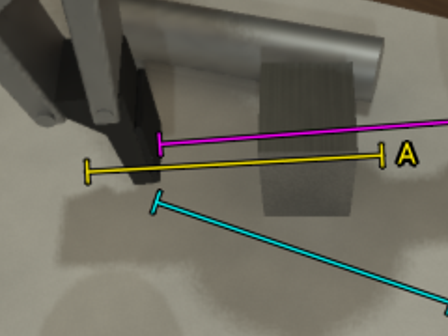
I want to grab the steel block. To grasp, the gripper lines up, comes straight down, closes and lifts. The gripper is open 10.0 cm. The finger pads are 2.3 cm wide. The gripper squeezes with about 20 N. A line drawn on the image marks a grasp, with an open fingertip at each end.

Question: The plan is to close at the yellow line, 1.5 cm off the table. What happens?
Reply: It's held firmly, and lifts cleanly.
